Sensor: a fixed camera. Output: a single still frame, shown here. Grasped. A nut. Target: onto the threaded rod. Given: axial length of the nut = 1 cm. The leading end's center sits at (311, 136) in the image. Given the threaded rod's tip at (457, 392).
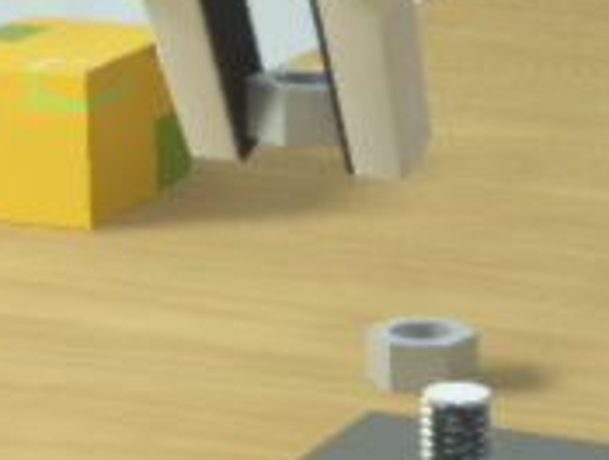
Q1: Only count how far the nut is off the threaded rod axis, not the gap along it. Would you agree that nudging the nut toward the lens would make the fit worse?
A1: No
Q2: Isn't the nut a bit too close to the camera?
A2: No
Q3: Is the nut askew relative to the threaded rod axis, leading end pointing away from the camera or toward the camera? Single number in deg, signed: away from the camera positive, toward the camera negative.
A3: 0
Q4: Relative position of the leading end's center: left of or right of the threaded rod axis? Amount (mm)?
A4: 25.3 mm left
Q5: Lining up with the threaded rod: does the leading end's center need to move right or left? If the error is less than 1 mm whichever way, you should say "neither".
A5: Right
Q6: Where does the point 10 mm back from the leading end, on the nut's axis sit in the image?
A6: (311, 79)
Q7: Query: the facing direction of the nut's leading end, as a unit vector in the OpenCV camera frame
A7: [-0.03, 0.93, 0.36]
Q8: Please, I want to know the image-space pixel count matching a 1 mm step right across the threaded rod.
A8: 5.8
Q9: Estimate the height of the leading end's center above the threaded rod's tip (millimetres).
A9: 38.4
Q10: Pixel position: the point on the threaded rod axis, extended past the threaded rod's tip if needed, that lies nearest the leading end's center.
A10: (459, 171)
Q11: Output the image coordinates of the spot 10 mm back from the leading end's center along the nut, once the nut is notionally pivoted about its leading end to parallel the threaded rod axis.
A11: (311, 79)
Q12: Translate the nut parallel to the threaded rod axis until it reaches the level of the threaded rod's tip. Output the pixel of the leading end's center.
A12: (312, 348)
